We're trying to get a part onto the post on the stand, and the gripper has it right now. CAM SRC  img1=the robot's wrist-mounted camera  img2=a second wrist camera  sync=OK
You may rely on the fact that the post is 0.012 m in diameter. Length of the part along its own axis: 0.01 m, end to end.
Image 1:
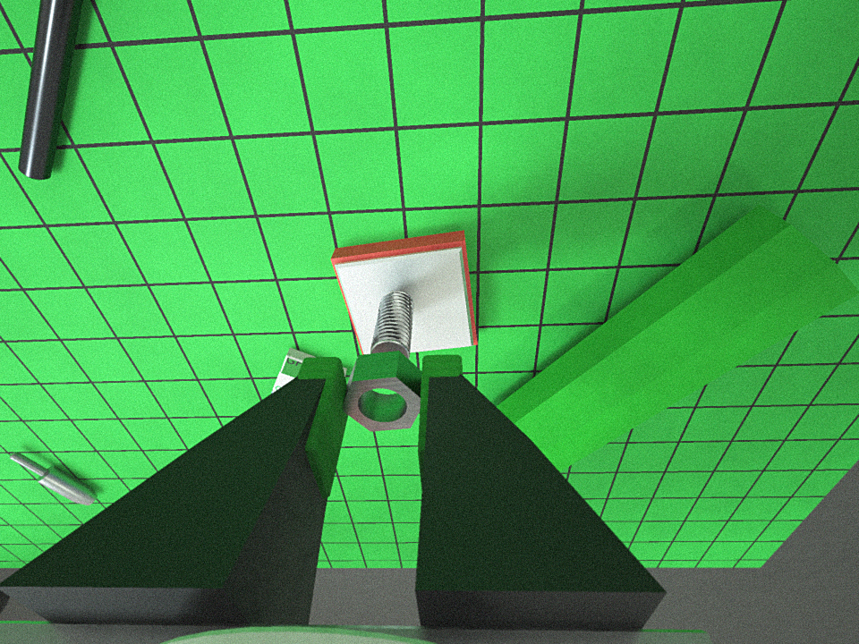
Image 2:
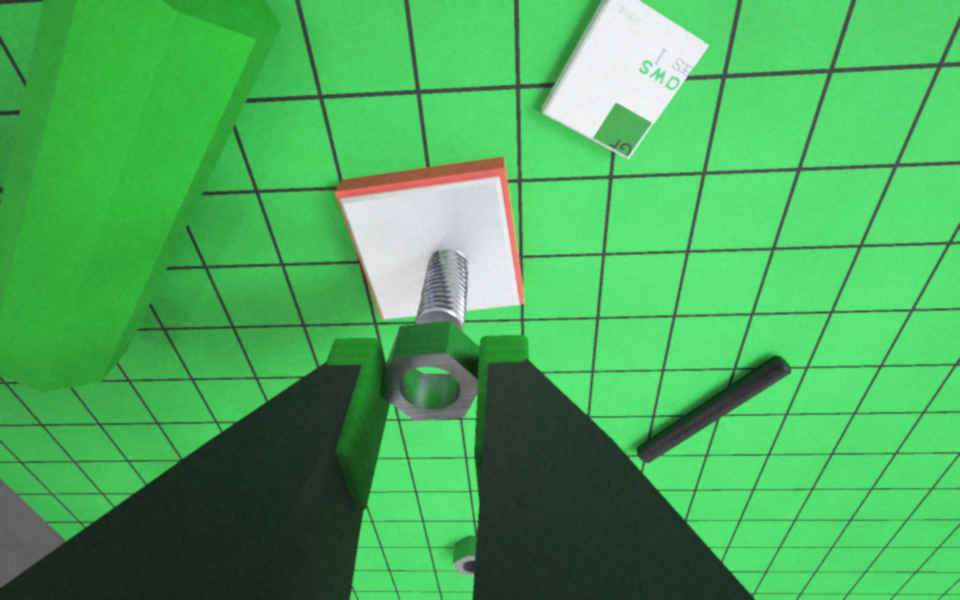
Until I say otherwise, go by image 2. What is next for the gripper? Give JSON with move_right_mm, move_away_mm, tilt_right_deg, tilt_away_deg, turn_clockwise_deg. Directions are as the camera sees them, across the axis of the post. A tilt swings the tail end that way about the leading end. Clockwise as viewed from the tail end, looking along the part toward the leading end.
{"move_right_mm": 0.0, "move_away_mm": 0.0, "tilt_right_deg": 0, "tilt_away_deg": 0, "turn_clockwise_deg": 0}
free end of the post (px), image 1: [389, 356]
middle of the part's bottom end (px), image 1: [386, 378]
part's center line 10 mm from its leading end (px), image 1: [382, 405]
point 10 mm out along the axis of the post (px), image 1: [386, 380]
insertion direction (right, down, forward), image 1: [0.02, -0.60, 0.80]
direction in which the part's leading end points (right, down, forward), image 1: [0.03, -0.60, 0.80]
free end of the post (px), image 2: [439, 328]
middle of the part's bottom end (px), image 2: [435, 355]
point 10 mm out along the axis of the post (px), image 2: [434, 357]
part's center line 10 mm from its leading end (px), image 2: [430, 388]
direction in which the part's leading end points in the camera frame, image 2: [0.03, -0.60, 0.80]
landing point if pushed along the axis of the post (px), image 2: [439, 328]
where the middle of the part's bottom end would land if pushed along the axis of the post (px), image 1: [389, 356]
